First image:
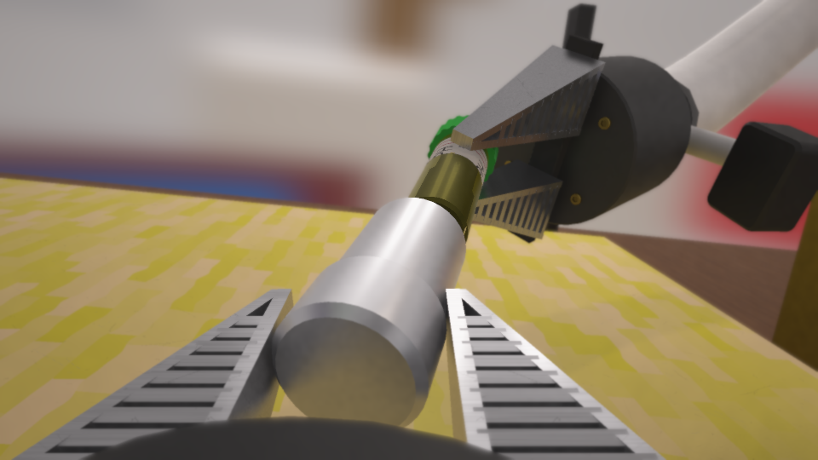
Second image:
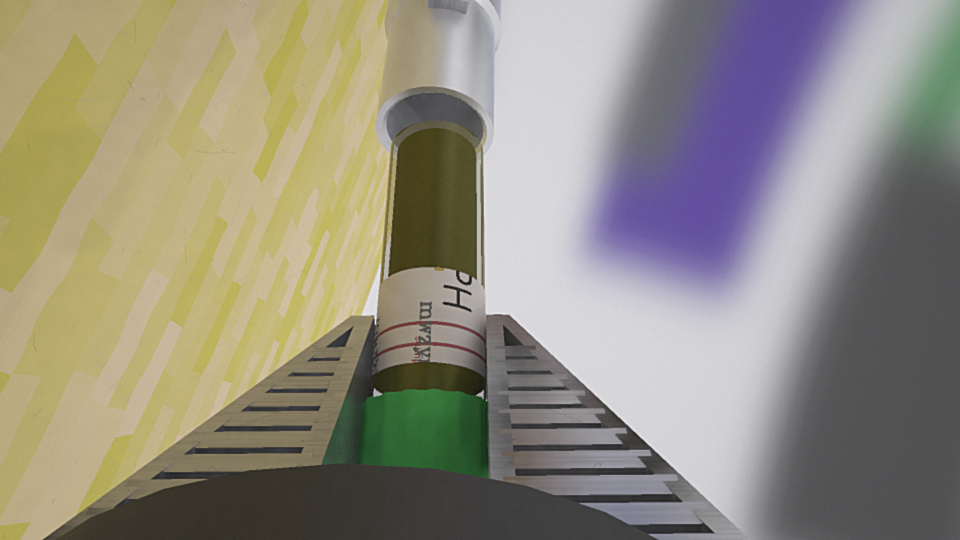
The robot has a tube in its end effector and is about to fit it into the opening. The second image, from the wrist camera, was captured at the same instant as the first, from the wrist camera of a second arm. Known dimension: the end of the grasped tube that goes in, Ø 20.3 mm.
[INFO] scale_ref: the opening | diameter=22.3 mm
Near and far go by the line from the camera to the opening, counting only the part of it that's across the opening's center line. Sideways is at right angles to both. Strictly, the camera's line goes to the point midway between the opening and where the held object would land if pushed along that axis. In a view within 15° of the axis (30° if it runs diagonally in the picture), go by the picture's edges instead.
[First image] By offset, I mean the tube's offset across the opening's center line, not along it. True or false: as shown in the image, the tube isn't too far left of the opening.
True

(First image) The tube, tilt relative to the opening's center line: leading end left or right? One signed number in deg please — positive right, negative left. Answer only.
2

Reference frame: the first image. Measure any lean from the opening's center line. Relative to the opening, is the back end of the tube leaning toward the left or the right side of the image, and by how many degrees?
Toward the left side, 2 degrees

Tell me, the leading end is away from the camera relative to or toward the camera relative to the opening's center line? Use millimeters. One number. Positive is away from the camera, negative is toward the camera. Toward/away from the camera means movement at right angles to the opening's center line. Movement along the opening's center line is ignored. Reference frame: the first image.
-1.6

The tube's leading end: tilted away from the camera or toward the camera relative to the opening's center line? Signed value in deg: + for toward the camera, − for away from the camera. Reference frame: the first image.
-1

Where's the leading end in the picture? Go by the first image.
(430, 231)

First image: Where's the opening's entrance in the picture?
(415, 245)

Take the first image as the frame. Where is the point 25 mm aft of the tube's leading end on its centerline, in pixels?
(445, 196)

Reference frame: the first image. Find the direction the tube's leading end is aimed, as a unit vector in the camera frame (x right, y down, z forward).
[-0.22, 0.46, -0.86]

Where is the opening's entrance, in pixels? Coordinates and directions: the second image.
(434, 132)

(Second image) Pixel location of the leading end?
(437, 150)

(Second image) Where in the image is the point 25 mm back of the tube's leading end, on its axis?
(433, 245)

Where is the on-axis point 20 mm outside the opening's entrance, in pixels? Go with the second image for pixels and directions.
(429, 200)

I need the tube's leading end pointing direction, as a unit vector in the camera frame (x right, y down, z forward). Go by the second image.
[-0.01, -0.87, 0.50]

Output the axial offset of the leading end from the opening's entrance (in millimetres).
7.7

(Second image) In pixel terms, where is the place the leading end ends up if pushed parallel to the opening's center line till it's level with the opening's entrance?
(439, 124)

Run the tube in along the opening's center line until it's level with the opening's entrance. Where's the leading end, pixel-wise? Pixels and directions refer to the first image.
(424, 244)
